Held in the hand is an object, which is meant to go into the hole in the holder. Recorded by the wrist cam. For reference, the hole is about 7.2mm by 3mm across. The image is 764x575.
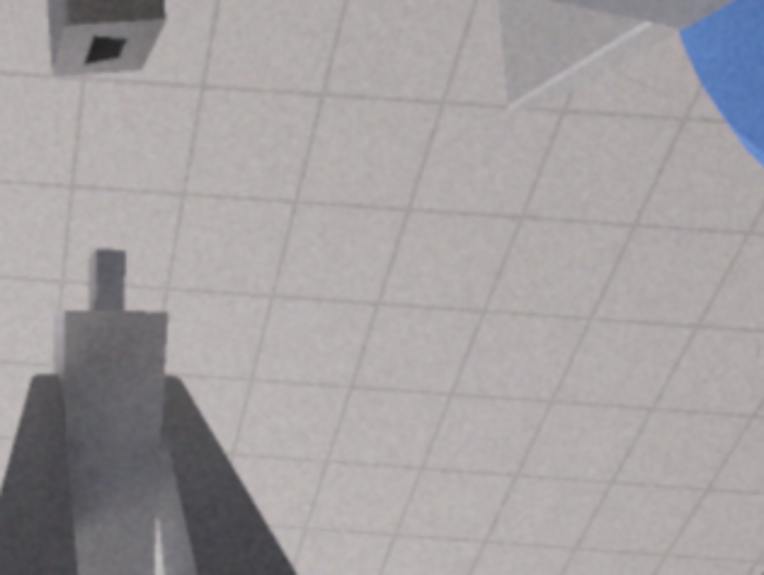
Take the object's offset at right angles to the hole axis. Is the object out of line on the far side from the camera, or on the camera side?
On the far side from the camera, 1.1 mm.
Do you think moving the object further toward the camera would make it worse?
No
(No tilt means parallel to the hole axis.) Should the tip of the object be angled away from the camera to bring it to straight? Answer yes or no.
yes
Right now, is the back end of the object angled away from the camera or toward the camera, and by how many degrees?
Away from the camera, 4 degrees
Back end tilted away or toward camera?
away
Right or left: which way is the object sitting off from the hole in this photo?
left
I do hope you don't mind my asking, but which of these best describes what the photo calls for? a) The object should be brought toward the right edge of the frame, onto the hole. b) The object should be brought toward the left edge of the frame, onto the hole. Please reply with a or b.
a
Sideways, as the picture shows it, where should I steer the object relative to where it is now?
Further right
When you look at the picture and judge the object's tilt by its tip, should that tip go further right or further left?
The tip should go further left.
